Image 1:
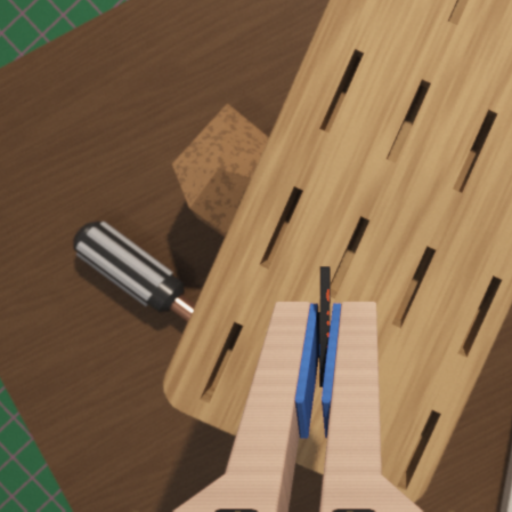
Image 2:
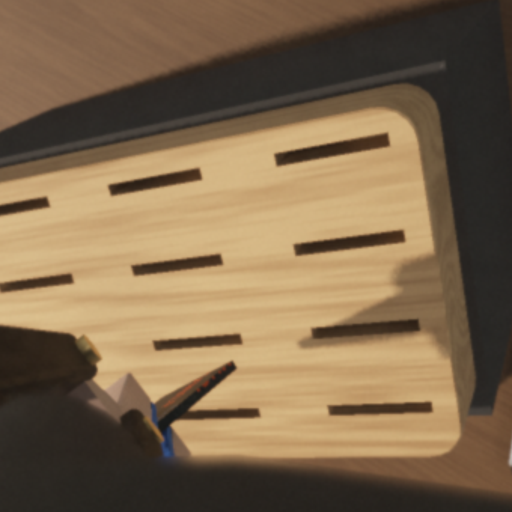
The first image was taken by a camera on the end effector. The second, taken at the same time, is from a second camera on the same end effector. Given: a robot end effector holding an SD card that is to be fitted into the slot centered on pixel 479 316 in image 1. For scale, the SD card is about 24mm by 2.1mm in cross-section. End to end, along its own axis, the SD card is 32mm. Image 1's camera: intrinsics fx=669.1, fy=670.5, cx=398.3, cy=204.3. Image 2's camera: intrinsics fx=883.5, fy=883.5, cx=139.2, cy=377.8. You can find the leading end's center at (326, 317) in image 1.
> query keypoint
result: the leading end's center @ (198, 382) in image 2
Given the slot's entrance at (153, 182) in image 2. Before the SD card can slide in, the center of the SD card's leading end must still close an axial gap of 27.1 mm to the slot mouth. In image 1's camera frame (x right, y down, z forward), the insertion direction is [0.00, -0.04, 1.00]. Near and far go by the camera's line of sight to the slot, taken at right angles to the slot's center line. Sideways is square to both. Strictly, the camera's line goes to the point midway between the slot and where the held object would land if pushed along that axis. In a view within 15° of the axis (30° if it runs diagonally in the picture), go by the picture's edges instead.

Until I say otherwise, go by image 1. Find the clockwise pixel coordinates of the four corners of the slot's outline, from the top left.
(493, 275), (502, 279), (466, 357), (457, 353)
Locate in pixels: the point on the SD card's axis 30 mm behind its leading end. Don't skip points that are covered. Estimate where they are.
(324, 325)
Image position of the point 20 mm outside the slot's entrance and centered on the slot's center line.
(489, 332)
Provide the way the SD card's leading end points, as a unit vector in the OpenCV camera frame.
[-0.10, 0.11, 0.99]
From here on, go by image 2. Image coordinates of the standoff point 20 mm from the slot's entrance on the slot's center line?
(116, 208)
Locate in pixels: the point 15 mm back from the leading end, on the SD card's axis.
(160, 413)
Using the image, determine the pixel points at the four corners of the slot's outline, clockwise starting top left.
(107, 184), (199, 167), (202, 180), (110, 196)
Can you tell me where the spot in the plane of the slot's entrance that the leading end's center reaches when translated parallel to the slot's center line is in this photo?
(239, 332)
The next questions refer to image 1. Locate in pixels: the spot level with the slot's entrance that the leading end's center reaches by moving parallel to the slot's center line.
(336, 298)
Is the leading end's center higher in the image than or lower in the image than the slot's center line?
Higher
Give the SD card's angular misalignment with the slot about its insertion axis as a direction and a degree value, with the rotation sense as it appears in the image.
anticlockwise 24 deg
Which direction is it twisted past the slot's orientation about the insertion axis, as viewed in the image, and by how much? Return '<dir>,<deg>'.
counterclockwise,24
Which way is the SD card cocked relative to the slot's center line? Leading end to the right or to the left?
Left
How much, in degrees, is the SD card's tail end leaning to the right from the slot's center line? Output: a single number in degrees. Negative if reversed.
+6
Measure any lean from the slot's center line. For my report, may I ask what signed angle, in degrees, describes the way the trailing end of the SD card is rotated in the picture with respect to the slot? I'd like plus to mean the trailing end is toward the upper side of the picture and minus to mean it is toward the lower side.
+9°
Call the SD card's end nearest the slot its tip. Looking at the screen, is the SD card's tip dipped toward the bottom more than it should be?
Yes
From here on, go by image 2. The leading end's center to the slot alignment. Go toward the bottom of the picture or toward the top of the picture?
Up
